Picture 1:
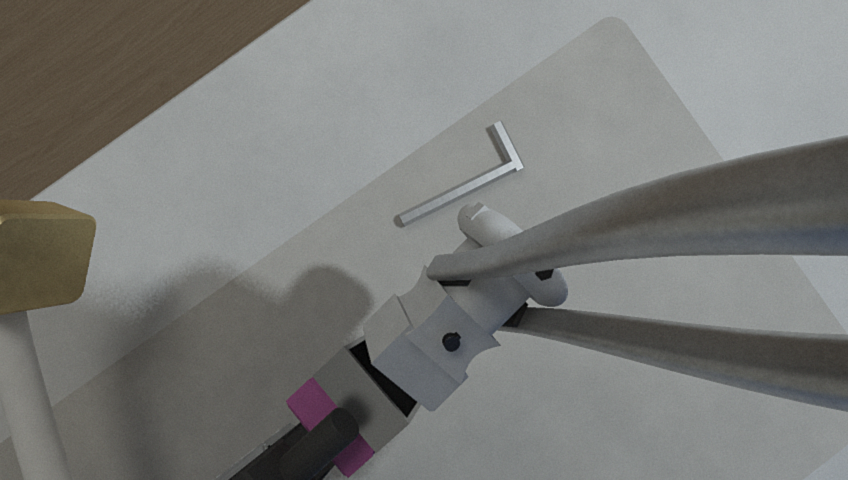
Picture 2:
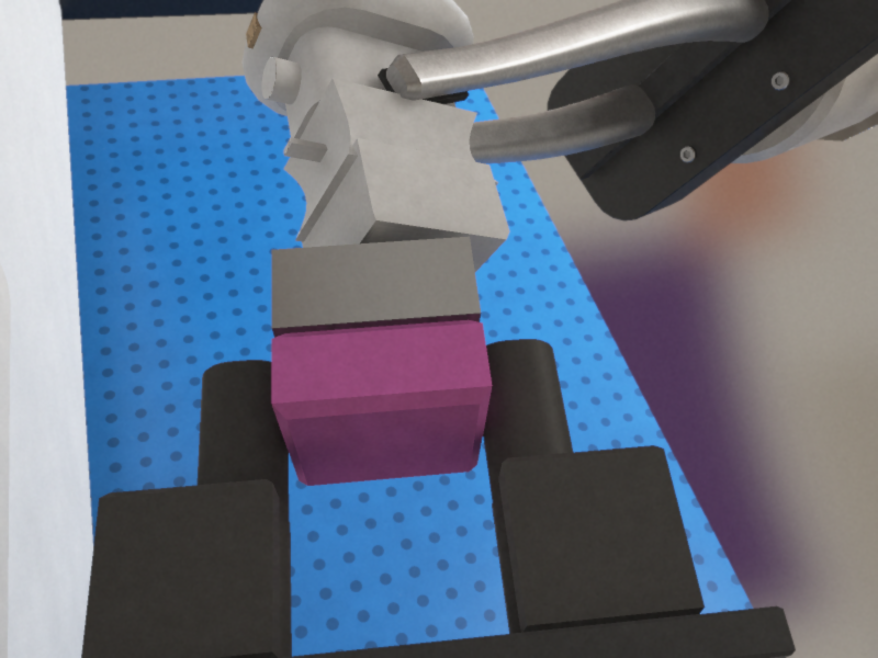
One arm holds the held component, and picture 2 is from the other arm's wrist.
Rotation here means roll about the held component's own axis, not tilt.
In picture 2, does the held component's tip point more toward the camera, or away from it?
Toward
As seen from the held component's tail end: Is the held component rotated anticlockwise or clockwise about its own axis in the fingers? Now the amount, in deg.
Clockwise, 1°
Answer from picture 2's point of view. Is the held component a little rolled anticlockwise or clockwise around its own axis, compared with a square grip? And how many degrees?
Anticlockwise, 1°
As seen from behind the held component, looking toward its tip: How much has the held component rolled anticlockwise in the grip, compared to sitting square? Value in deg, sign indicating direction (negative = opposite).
-1
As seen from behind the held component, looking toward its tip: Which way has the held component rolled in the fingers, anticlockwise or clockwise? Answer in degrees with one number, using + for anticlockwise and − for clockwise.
-1
